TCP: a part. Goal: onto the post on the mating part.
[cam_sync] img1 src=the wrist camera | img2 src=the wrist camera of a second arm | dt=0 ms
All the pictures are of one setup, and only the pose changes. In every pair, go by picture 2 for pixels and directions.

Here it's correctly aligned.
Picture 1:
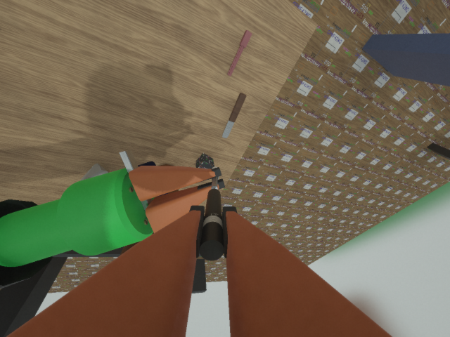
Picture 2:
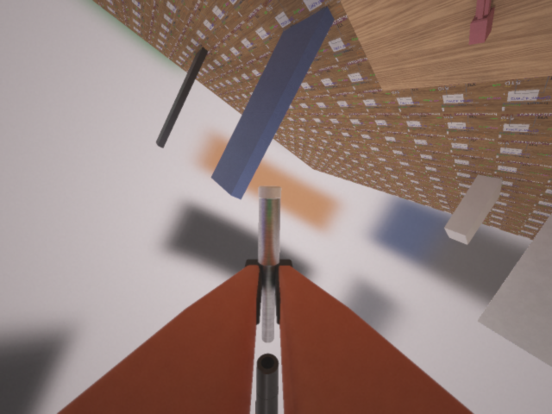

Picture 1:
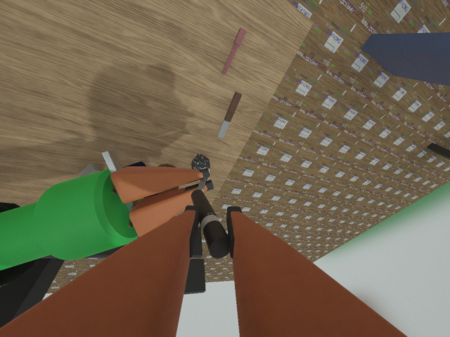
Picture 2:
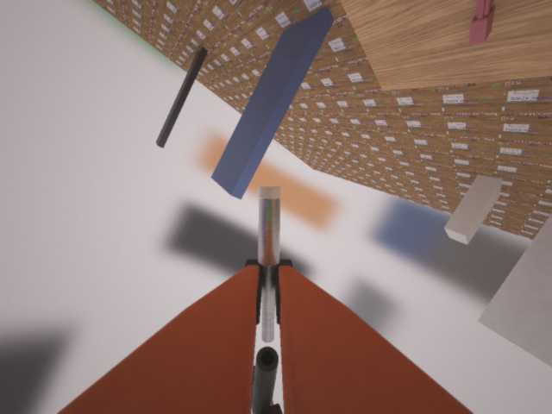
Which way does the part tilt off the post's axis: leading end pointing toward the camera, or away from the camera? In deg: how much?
15.9 deg toward
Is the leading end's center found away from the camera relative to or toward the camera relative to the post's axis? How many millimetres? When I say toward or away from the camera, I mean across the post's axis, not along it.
1.3 mm toward
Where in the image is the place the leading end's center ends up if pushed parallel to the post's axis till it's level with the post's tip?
(267, 340)

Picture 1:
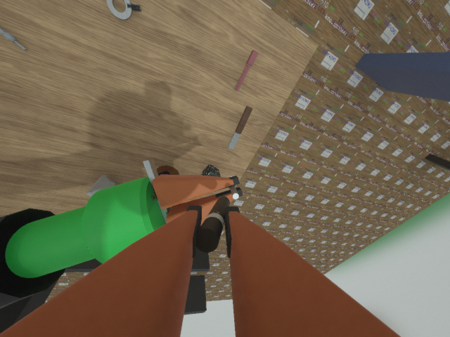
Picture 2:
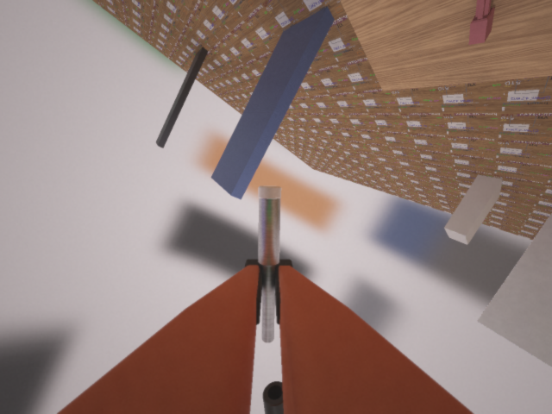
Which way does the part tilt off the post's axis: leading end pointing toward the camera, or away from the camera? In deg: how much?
7.2 deg away
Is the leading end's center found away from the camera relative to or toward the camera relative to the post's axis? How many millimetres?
10.8 mm toward
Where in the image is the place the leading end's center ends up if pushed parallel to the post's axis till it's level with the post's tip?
(275, 360)

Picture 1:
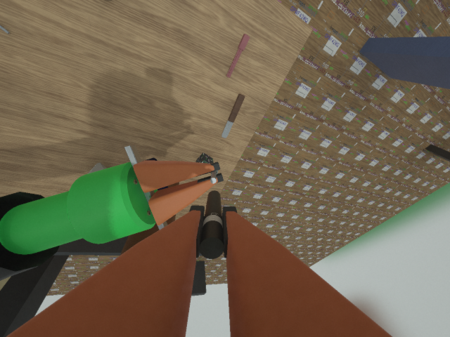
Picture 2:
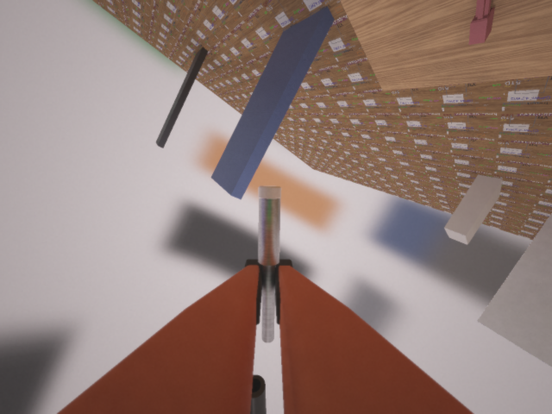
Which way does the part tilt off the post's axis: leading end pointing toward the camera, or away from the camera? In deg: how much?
0.5 deg toward
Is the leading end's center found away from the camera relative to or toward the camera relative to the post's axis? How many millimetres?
0.3 mm toward
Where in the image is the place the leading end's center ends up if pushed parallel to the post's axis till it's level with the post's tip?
(254, 339)

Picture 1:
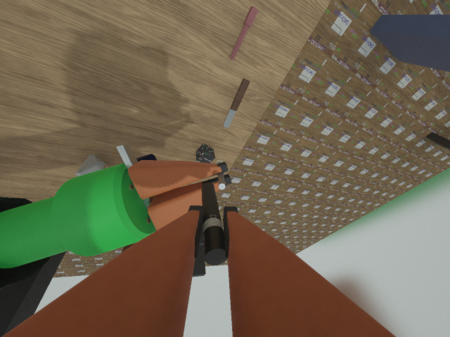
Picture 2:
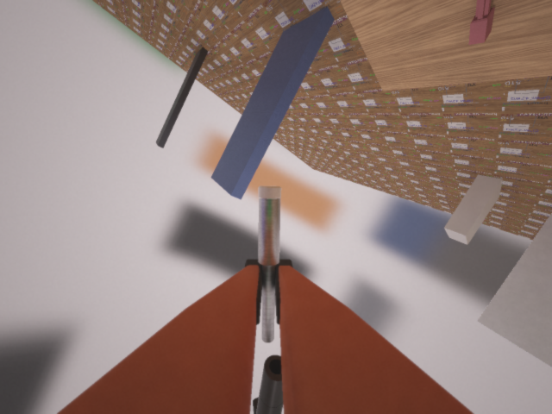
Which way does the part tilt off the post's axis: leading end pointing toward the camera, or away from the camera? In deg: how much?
3.9 deg toward
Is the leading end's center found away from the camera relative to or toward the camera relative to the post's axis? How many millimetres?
10.2 mm toward
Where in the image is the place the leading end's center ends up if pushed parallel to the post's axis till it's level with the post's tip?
(276, 359)

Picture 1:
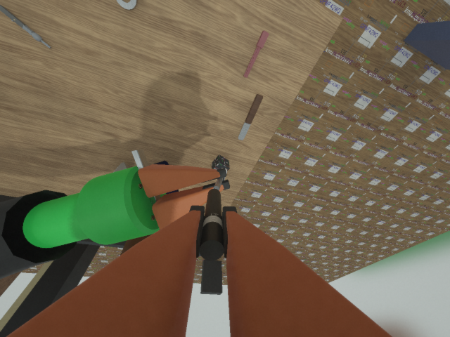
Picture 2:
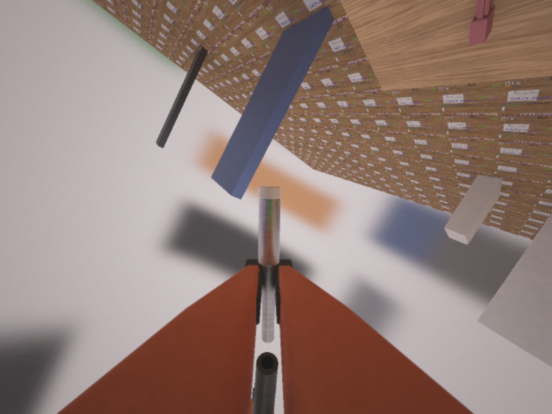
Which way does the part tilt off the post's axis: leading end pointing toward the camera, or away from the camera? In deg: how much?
7.3 deg toward
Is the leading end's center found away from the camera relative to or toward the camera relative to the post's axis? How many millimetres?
0.0 mm
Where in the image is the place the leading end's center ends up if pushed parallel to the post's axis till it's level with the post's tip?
(267, 337)
